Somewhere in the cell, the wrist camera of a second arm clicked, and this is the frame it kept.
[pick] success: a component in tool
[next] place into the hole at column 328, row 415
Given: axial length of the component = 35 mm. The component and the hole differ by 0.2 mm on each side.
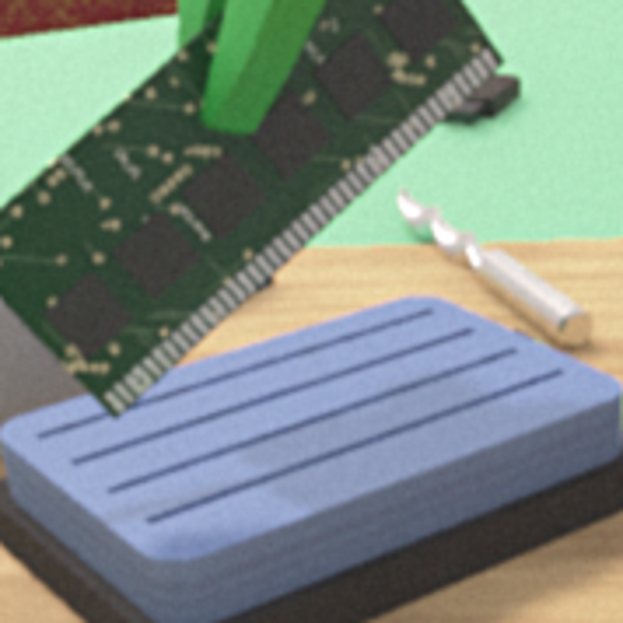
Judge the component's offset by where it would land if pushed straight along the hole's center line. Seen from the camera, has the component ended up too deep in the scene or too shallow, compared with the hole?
Too shallow
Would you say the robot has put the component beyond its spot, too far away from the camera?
No
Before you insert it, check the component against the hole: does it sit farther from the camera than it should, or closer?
Closer
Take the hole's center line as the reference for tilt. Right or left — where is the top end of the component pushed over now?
It is pushed over to the left.
